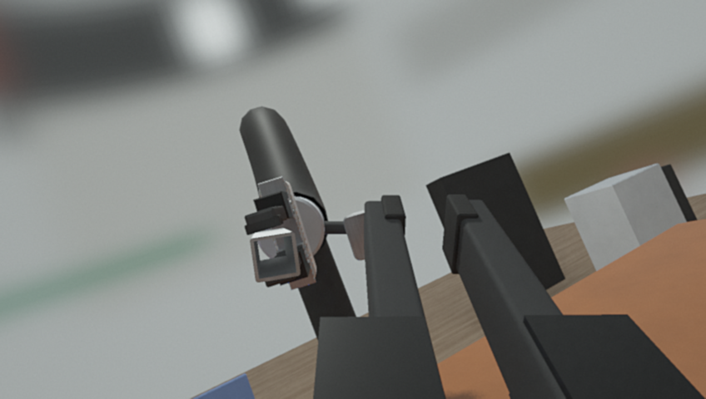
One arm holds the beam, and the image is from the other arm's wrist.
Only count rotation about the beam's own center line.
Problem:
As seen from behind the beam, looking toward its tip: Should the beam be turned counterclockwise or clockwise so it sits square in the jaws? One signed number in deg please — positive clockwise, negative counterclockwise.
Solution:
9
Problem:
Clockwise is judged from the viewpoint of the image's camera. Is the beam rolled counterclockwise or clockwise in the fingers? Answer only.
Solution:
Clockwise
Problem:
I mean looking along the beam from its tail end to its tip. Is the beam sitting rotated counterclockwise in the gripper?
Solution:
Yes
